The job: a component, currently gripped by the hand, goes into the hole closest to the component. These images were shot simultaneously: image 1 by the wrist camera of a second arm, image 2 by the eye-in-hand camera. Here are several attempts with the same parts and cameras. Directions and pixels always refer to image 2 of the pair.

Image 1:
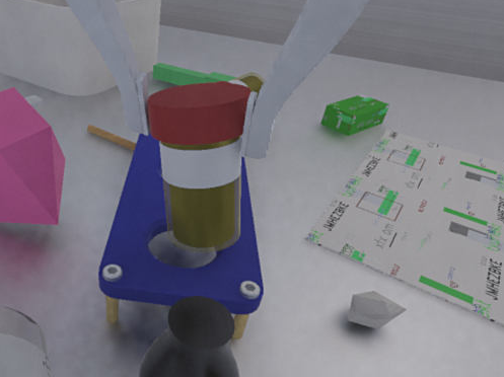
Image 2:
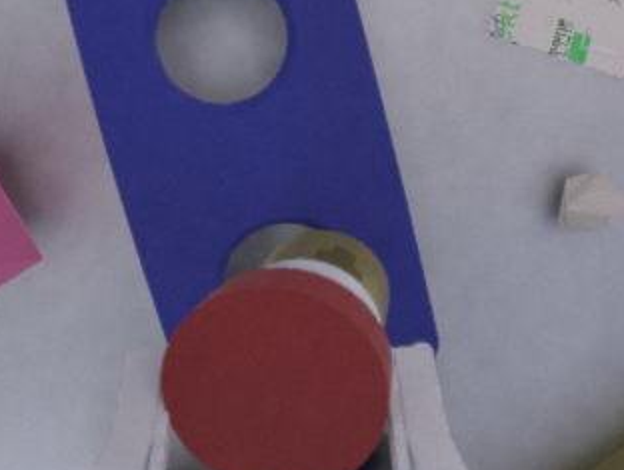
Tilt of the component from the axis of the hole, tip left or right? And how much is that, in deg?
11 degrees right
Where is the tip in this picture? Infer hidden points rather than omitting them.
(324, 292)
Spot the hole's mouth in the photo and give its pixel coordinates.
(288, 288)
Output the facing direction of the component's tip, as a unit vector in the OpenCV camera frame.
[0.20, 0.03, 0.98]

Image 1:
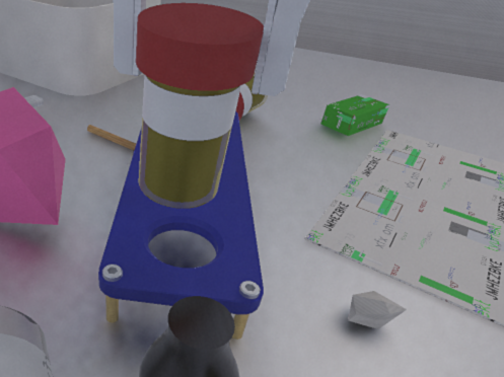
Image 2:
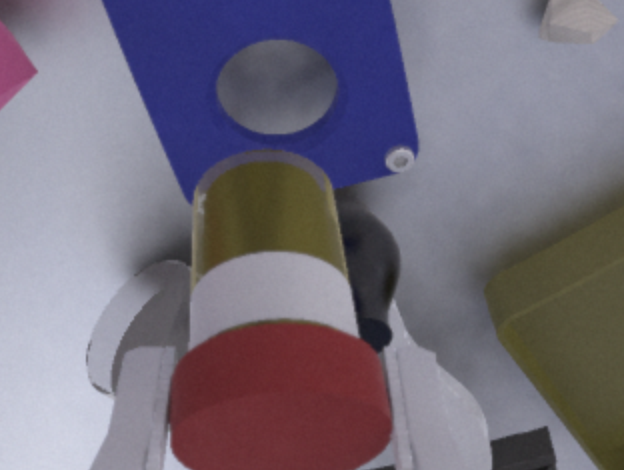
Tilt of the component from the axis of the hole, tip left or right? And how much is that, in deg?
2 degrees left
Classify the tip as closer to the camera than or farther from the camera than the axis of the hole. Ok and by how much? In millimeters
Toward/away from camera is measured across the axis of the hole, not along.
6 mm farther
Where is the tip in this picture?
(263, 198)
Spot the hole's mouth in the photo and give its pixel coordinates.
(277, 99)
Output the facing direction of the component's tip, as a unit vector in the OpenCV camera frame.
[-0.07, -0.55, 0.83]

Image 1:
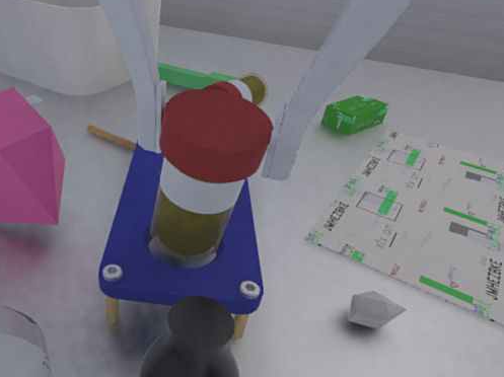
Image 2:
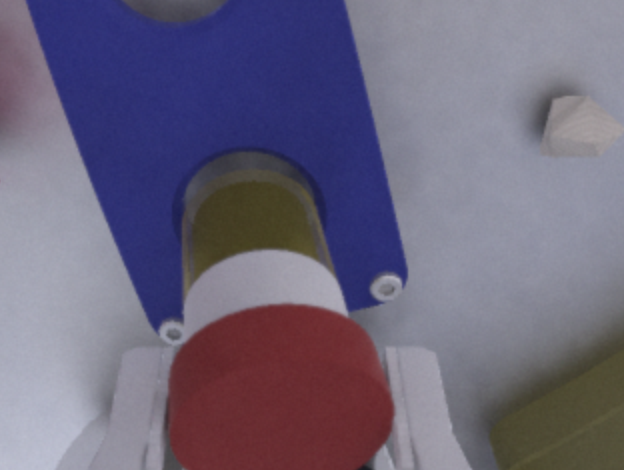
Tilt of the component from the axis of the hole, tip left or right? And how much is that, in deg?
8 degrees left
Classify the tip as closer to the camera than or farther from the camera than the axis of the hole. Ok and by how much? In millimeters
0 mm
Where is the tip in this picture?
(249, 224)
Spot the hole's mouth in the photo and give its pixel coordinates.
(249, 218)
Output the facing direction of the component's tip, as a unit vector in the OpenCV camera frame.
[-0.13, -0.39, 0.91]

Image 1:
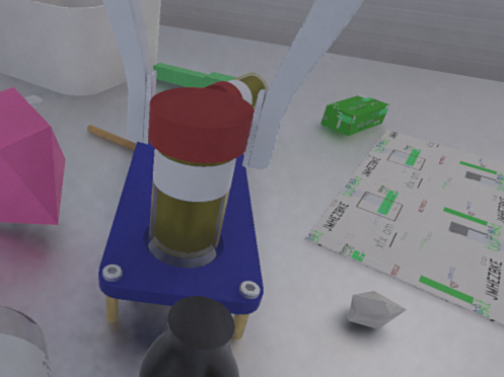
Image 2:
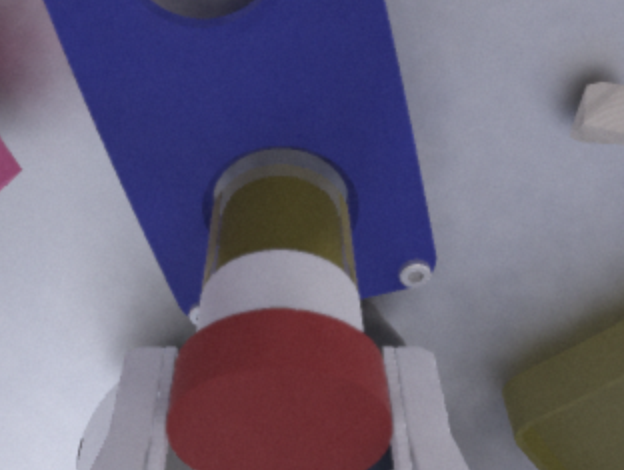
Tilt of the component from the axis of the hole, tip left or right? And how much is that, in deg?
0 degrees
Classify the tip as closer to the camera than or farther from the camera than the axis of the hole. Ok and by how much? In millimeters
0 mm
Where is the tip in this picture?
(280, 217)
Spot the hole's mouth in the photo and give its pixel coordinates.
(280, 211)
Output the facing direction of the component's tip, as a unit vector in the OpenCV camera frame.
[0.00, -0.43, 0.90]
